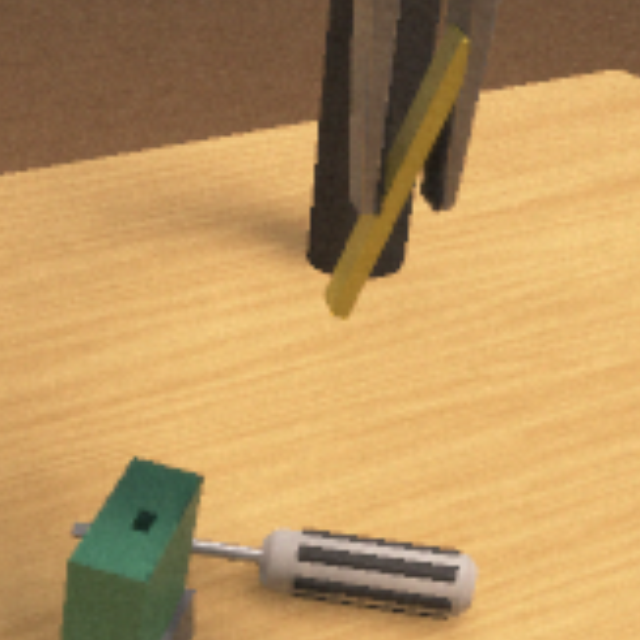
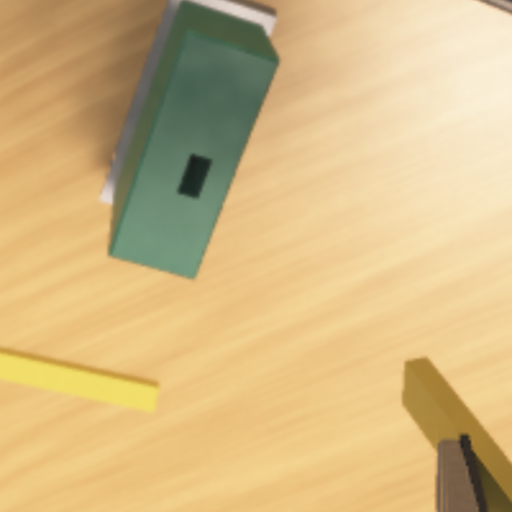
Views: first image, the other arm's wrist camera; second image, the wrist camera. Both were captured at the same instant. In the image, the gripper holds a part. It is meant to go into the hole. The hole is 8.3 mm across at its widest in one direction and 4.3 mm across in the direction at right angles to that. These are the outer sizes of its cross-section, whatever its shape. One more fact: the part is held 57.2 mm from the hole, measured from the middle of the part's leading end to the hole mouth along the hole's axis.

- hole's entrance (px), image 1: (143, 521)
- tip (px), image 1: (334, 308)
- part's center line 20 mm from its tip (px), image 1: (382, 207)
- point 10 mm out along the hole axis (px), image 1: (149, 482)
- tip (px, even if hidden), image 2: (412, 378)
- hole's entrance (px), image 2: (194, 176)
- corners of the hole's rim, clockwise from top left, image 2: (191, 153), (212, 159), (198, 199), (176, 193)
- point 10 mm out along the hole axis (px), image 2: (196, 195)
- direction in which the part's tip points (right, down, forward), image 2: [-0.34, -0.60, 0.73]
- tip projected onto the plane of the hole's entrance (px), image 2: (345, 225)
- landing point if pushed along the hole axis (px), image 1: (276, 558)
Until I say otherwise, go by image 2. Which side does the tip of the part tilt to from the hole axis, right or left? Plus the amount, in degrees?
10 degrees left
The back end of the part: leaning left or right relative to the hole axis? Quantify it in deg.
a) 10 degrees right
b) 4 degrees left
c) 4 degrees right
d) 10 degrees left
a
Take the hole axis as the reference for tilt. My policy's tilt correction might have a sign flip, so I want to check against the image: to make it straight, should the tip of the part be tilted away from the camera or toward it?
The tip should be tilted away from the camera.
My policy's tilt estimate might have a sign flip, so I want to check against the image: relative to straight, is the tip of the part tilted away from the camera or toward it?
The tip is tilted toward the camera.
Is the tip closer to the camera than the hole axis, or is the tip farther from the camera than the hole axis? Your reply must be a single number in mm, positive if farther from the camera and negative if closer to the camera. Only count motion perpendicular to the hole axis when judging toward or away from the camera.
+18.5
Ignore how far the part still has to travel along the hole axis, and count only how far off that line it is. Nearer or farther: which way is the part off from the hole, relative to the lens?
Farther
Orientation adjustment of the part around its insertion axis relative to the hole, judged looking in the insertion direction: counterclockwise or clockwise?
clockwise
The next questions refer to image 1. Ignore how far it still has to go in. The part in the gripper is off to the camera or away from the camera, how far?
To the camera, 5.2 mm.
